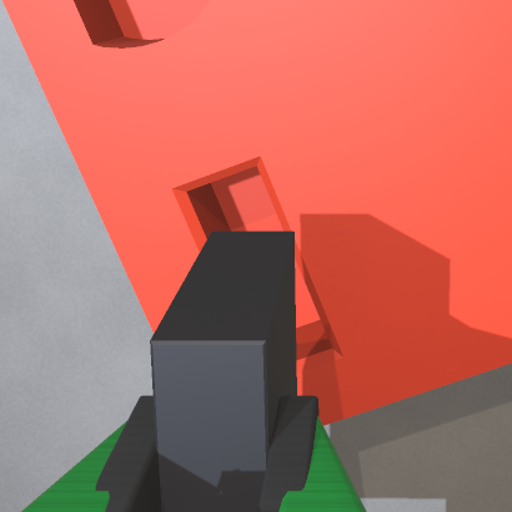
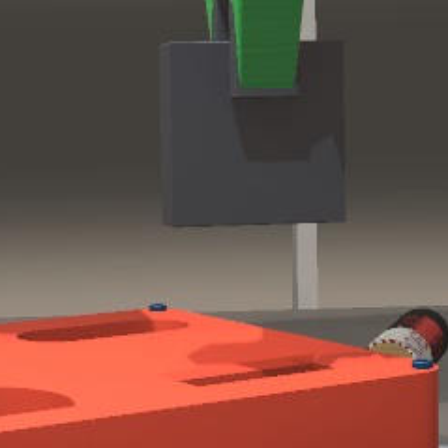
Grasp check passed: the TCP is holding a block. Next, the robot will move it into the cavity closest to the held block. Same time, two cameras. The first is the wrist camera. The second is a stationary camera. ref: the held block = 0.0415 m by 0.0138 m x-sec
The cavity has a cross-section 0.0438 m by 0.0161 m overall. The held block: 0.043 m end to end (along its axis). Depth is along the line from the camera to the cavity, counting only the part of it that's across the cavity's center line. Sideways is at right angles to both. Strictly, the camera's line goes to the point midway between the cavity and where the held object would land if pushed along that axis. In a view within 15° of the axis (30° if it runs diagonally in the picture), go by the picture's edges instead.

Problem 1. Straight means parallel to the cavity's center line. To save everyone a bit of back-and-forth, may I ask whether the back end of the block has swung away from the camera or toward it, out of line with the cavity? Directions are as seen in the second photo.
Away

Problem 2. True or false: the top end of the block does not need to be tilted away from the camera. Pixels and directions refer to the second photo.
True

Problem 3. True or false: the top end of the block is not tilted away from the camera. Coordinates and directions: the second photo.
False

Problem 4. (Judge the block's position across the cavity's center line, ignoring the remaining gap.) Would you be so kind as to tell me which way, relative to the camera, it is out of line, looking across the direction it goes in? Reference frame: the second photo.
Away from the camera

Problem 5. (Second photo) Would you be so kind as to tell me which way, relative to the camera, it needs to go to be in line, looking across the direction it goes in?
Toward the camera

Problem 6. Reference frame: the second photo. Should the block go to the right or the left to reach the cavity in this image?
The right

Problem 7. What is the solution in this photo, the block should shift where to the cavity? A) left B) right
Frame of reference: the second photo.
B
